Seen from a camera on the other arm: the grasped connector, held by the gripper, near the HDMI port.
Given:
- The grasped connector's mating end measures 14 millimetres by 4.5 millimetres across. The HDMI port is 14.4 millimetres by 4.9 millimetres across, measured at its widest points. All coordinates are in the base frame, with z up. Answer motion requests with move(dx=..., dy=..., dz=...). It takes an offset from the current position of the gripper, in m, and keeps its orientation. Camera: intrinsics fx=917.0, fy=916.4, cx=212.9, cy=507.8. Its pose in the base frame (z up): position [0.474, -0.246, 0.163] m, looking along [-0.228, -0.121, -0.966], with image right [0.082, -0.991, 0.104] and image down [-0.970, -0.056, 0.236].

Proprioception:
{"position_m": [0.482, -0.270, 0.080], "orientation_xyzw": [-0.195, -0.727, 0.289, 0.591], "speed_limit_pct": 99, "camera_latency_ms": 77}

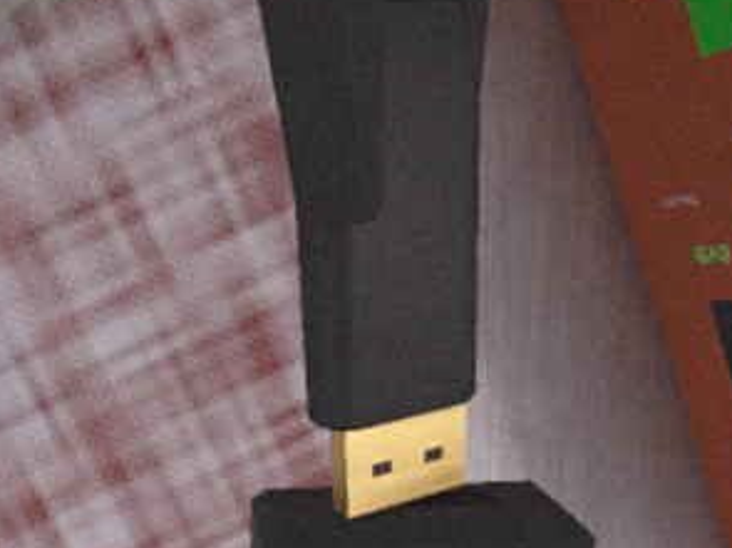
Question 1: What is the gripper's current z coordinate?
0.080 m
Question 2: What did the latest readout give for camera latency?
77 ms
